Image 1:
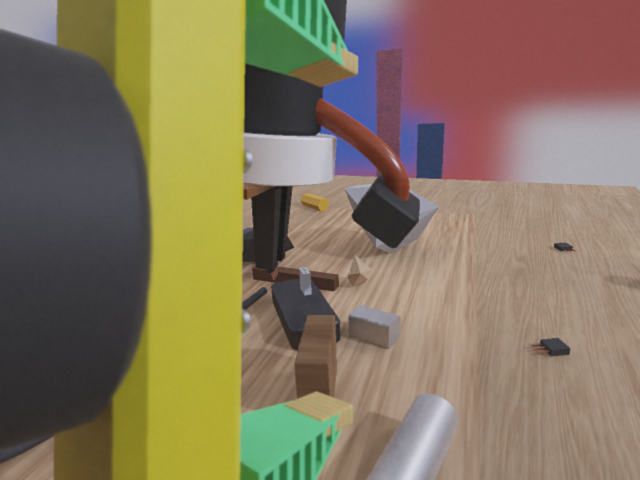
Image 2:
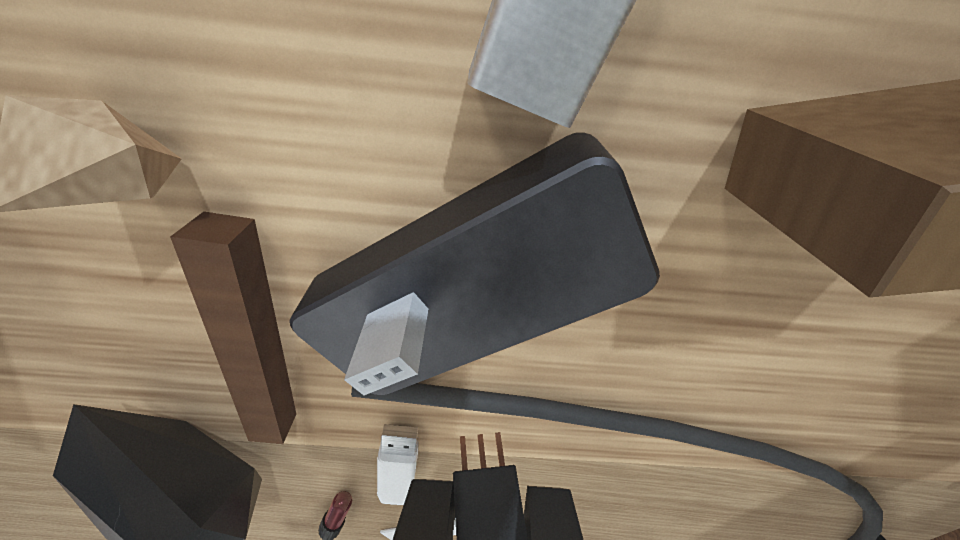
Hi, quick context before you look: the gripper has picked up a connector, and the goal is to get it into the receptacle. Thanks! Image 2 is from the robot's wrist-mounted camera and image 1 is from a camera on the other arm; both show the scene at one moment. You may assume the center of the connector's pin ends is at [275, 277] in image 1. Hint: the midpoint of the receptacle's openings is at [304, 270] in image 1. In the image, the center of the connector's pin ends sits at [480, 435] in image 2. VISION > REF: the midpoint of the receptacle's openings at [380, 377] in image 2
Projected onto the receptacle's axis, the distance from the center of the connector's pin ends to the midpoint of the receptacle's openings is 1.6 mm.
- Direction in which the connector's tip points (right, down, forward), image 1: [0.25, 0.89, 0.37]
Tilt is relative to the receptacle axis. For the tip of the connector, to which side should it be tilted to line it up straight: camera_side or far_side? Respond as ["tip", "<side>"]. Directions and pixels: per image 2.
["tip", "far_side"]
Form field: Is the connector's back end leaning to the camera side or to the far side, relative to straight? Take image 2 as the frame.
The back end leans 9.9° to the far side.
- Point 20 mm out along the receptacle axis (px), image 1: [303, 244]
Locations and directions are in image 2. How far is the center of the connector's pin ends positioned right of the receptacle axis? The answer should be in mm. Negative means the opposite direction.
19.6
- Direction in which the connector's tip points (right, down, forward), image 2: [-0.10, -0.73, 0.67]
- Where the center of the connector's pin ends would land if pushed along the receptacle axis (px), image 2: [480, 427]
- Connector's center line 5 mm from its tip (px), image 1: [273, 270]
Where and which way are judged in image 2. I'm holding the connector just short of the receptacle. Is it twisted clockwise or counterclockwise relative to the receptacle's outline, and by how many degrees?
Clockwise, 30.1 degrees.
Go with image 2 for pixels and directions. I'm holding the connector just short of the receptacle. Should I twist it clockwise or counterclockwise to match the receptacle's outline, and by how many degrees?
Counterclockwise, 30.1 degrees.
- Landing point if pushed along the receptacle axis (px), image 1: [275, 279]
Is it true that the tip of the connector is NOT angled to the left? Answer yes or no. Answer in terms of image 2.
no
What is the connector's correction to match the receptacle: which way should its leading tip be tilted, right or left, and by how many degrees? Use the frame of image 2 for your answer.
Right, 7.7 degrees
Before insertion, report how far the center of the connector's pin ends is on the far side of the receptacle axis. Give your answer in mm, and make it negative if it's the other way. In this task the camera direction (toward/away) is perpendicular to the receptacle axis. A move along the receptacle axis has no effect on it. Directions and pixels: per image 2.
13.4
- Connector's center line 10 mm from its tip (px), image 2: [486, 492]
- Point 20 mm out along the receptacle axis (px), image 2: [347, 501]
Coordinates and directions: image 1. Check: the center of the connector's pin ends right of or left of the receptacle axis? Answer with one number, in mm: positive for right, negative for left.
-20.9
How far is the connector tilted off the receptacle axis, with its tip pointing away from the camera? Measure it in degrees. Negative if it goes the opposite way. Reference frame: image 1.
2.4
